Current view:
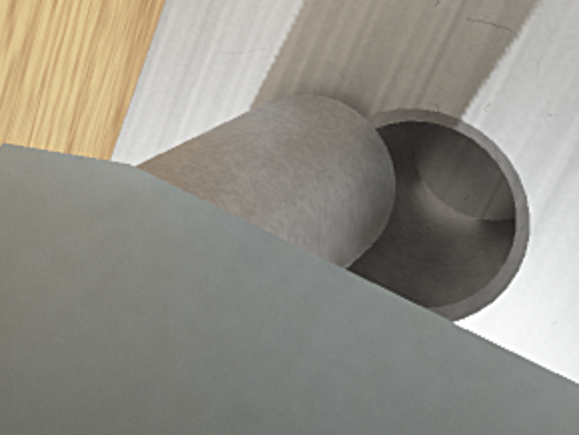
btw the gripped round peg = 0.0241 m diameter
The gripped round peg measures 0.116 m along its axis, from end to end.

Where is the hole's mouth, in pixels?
(410, 220)

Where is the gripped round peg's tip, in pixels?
(305, 182)

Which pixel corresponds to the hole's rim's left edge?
(316, 205)

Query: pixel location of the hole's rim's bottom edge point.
(401, 310)

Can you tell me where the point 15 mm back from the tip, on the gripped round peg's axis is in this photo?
(265, 209)

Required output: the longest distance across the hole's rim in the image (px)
199 px

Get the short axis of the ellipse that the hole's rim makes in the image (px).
185 px

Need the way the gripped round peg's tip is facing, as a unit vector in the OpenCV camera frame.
[0.52, -0.28, 0.81]

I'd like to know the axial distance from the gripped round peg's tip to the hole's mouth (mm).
1.5 mm

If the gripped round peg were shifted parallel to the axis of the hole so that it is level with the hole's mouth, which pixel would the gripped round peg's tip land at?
(309, 180)

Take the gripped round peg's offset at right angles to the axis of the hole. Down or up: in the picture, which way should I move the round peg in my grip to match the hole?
down

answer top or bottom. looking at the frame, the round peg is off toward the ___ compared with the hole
top
